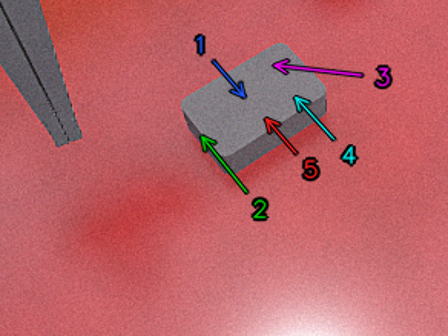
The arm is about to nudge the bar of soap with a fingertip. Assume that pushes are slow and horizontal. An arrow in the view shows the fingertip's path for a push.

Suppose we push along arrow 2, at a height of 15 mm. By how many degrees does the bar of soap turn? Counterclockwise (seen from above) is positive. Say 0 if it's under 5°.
-34
